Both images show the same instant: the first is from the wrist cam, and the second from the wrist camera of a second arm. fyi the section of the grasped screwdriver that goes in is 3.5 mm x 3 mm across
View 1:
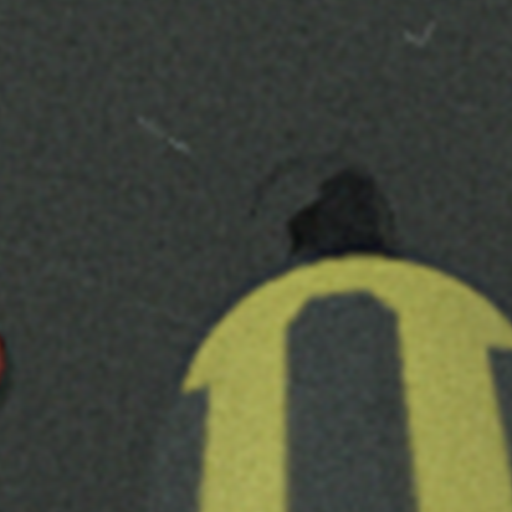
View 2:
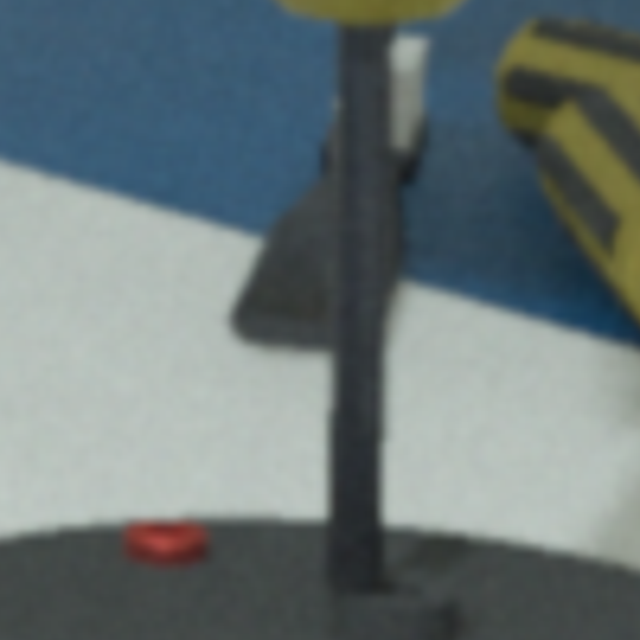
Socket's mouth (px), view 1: (320, 238)
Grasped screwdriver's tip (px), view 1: (347, 197)
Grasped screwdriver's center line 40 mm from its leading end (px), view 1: (364, 451)
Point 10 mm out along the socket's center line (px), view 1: (316, 299)
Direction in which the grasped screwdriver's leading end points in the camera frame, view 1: [-0.02, -0.37, 0.93]
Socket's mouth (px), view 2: (395, 586)
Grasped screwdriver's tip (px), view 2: (353, 586)
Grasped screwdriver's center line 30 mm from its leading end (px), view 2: (364, 95)
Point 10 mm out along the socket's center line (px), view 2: (407, 425)
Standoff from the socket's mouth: 0.2 mm
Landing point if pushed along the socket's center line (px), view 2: (352, 589)
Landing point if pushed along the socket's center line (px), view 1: (347, 196)
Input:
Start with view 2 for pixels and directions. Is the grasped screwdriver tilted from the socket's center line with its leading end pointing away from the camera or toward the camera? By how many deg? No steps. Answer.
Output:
Away, 1°
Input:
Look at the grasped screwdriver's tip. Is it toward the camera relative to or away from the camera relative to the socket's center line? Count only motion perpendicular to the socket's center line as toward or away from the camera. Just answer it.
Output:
Toward
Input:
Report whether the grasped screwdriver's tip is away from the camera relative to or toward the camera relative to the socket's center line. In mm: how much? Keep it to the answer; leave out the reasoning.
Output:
Toward, 1.3 mm
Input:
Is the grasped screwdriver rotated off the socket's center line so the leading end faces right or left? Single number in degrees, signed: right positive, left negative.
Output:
3
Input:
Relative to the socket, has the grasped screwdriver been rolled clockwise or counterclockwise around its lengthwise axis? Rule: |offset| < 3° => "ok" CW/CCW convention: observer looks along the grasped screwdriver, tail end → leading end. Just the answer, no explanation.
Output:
Clockwise
